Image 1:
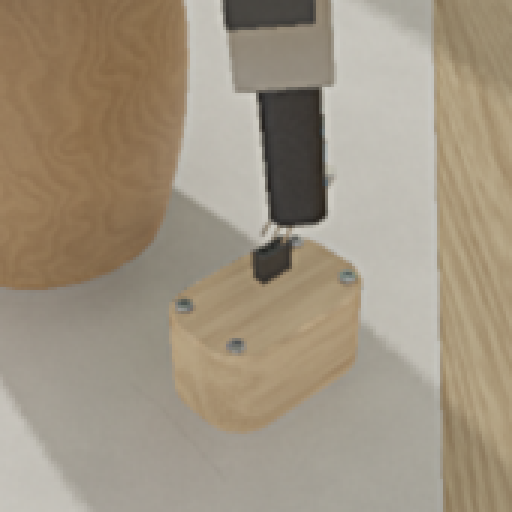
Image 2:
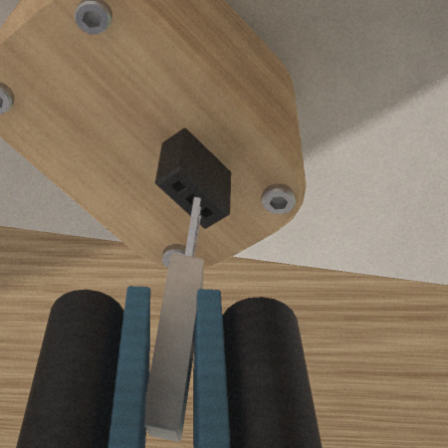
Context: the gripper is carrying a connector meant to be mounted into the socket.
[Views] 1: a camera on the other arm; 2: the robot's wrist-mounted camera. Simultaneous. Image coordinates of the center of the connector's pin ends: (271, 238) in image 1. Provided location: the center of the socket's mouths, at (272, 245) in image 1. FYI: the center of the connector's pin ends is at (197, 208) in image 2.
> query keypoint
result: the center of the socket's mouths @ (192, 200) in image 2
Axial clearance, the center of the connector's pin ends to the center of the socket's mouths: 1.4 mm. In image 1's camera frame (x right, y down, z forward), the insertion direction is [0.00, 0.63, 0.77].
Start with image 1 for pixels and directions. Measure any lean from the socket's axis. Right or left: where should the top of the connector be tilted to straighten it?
left
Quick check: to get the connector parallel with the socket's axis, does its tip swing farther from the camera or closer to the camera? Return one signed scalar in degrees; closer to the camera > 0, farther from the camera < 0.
5.1
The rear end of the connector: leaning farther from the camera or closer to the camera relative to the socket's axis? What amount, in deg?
closer, 5.1 degrees
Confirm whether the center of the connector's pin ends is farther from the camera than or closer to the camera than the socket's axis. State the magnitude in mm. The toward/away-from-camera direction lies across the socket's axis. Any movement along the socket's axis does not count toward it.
farther, 0.7 mm
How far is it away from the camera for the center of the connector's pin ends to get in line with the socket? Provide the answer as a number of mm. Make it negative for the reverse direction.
-0.7
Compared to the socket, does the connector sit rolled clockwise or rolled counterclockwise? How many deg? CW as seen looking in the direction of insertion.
clockwise, 43.5 degrees
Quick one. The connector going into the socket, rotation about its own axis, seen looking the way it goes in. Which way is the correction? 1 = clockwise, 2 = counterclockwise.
2
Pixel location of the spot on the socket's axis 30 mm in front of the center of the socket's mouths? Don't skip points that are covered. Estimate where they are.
(273, 132)
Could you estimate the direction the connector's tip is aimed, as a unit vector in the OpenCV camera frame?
[-0.42, 0.51, 0.75]
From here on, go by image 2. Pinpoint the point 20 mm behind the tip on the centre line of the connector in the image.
(168, 391)
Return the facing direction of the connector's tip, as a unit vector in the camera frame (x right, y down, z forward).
[0.18, -0.81, 0.56]
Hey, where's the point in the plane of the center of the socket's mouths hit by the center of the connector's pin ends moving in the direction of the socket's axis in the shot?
(198, 200)
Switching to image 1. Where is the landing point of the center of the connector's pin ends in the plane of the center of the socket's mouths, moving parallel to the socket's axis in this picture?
(271, 243)
